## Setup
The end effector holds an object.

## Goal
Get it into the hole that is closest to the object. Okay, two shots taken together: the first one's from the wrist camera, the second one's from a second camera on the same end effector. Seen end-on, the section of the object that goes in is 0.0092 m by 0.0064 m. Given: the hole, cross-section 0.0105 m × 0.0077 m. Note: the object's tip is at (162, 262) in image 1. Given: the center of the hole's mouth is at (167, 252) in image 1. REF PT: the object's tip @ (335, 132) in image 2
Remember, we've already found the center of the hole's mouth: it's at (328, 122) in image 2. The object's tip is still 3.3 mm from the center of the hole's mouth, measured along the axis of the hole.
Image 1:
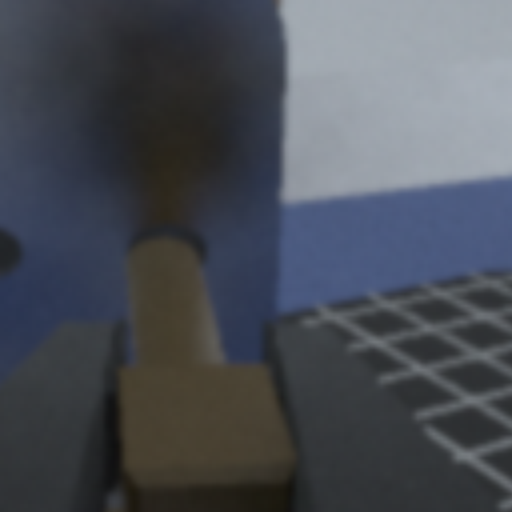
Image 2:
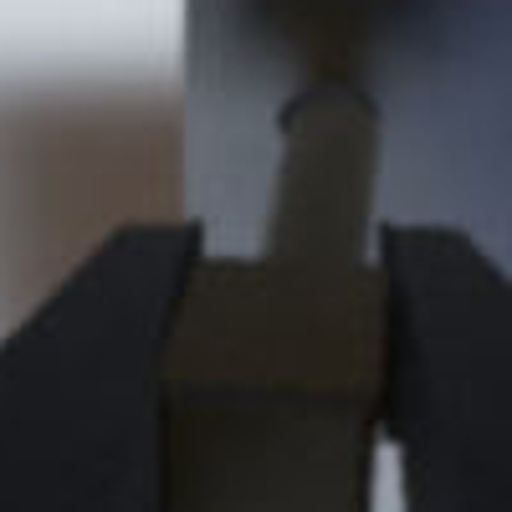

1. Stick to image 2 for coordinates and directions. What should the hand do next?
Tilt the object's back end 4 deg right, pivoting on its tip. Shift the object 0.0007 m left. Then guide it straight in.
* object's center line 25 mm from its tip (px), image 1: (176, 343)
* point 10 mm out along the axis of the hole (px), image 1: (167, 280)
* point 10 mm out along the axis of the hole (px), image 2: (327, 157)
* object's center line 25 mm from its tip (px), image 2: (314, 234)
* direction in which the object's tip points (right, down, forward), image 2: [0.08, -0.38, 0.92]
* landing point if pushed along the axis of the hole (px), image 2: (335, 121)
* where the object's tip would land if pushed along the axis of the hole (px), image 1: (162, 253)

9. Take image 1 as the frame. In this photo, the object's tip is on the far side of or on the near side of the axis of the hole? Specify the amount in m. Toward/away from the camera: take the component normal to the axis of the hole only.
0.0001 m to the far side
